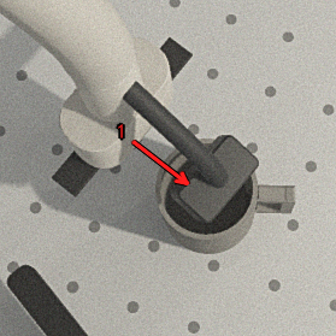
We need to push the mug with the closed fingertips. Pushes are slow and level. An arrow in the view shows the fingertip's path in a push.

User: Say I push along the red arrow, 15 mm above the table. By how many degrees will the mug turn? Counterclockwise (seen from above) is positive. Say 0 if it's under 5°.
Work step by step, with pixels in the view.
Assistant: The push goes from (133, 142) to (186, 183).
In the view, it goes mostly right.
The center of mass is at (216, 200). Projected to the push's height, it's at (216, 205).
The push's line passes through the center of mass.
Pushing right, through the center of mass, slides it with almost no turn.
Answer: 0
